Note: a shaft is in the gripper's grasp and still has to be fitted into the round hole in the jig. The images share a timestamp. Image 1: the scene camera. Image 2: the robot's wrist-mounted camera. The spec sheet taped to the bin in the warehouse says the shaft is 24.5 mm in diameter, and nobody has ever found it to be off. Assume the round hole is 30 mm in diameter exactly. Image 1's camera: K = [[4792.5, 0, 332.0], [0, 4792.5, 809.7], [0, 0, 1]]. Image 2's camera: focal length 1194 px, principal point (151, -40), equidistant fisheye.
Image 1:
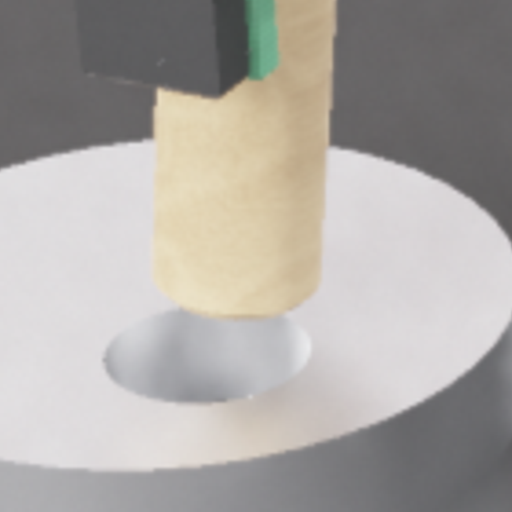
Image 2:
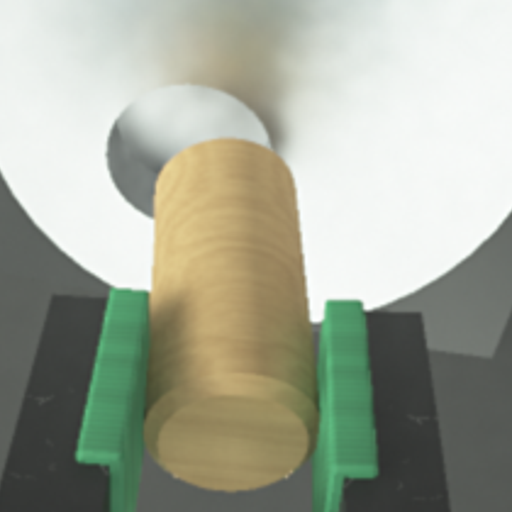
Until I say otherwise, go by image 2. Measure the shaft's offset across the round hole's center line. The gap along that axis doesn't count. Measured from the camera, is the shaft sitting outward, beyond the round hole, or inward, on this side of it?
Outward
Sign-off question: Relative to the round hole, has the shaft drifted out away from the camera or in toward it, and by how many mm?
Out away from the camera, 0.9 mm
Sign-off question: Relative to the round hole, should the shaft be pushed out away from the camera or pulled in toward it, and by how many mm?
In toward the camera, 0.9 mm
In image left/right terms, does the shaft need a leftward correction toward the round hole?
Yes
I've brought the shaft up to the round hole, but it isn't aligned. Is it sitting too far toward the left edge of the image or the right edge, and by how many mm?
The right edge, 7.2 mm
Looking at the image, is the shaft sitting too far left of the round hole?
No
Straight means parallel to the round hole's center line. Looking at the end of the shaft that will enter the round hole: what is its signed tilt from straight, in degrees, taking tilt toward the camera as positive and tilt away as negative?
5°
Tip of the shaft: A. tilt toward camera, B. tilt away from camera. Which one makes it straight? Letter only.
B
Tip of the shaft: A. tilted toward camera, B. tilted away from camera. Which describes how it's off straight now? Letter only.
A
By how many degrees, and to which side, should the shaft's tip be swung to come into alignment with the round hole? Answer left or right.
4 degrees, right
